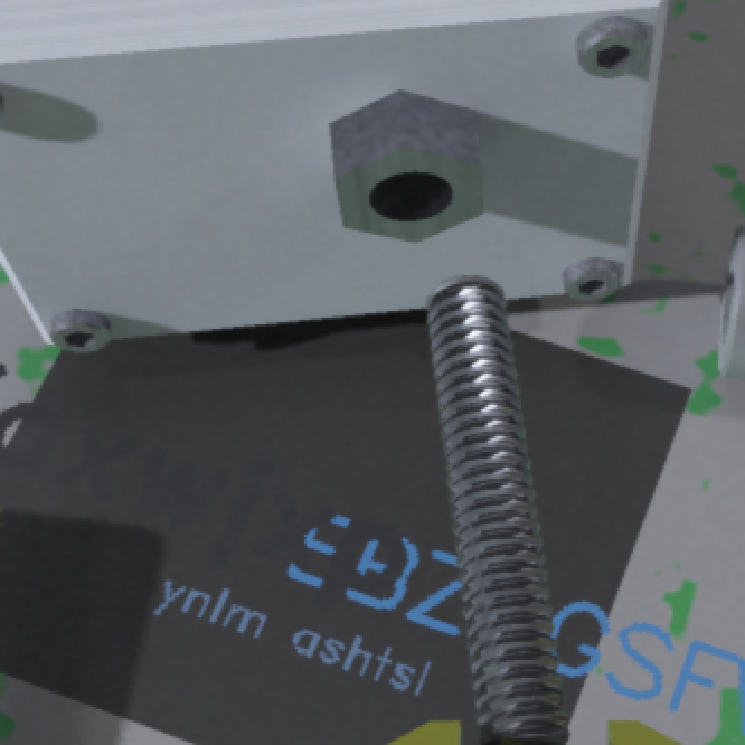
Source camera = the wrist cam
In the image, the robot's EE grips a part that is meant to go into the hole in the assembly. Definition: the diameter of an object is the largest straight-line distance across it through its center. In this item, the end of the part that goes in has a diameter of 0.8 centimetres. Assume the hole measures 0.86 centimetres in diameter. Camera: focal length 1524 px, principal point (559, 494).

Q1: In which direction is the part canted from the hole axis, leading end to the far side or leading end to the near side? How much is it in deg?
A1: 4° to the far side
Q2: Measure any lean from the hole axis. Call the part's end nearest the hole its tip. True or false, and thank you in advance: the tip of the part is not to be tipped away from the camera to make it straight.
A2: True
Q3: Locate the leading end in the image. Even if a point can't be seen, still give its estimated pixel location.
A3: (465, 296)
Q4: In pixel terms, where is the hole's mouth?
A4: (411, 197)
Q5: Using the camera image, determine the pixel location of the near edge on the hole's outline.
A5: (407, 172)
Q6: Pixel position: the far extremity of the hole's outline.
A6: (414, 221)
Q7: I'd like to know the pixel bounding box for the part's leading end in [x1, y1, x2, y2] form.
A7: [426, 273, 503, 319]
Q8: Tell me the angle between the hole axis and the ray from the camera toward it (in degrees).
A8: 55
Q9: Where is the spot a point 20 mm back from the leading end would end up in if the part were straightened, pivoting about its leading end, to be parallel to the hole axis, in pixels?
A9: (488, 481)
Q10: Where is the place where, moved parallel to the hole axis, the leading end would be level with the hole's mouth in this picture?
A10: (452, 193)
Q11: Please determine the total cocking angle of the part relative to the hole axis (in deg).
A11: 4
